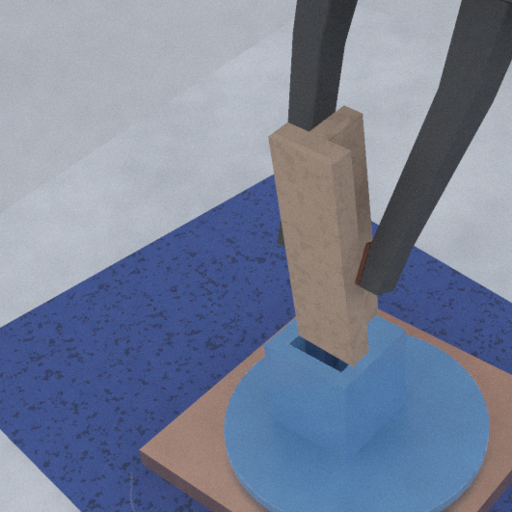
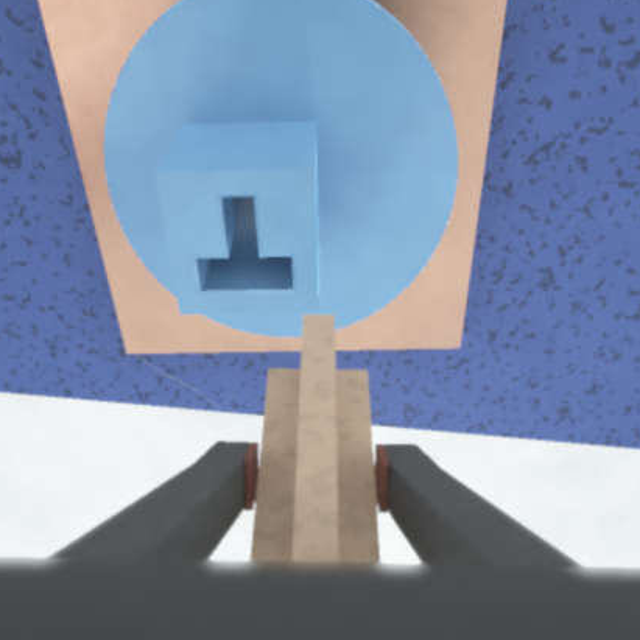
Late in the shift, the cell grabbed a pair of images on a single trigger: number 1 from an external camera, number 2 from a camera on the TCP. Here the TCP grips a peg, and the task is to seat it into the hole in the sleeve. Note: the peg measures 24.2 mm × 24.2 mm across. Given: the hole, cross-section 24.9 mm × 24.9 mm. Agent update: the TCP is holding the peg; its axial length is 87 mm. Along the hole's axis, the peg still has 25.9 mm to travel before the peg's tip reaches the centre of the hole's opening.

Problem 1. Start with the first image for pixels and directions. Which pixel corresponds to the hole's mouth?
(335, 337)

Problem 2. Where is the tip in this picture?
(348, 331)

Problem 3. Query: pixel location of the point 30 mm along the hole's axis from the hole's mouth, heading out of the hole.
(332, 276)

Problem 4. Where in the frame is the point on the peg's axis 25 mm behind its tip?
(342, 279)

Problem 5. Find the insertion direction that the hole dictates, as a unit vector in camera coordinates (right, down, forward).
[0.03, 0.78, 0.63]

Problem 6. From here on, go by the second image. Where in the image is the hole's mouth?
(242, 247)

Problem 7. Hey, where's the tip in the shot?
(318, 354)

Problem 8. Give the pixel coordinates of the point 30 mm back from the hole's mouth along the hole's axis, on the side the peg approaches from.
(229, 304)

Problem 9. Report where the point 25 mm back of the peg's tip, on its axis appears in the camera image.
(317, 425)

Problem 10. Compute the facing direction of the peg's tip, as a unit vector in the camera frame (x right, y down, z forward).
[0.01, -0.71, 0.70]

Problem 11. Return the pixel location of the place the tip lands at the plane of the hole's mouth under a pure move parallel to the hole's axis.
(319, 302)

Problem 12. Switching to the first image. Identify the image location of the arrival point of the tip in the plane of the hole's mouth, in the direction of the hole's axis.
(350, 384)

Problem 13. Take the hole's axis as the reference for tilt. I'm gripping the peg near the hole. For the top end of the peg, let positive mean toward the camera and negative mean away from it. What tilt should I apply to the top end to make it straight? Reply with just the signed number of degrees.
-4

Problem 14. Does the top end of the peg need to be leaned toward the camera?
No

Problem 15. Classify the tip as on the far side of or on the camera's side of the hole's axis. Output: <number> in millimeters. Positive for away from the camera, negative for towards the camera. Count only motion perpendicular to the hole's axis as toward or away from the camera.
-24.6

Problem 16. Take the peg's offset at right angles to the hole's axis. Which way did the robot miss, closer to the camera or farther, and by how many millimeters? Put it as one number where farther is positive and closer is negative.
-24.6 mm

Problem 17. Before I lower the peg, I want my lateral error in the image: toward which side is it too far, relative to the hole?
The right.

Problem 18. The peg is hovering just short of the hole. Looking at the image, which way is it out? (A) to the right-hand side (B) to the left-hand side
A

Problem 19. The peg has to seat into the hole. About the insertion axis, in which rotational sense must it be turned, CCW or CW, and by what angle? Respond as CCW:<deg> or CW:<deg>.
CCW:2

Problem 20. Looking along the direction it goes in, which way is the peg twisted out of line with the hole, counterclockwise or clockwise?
It's twisted 2° clockwise out of line.

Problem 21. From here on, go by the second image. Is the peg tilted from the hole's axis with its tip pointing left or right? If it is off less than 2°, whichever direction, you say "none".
none
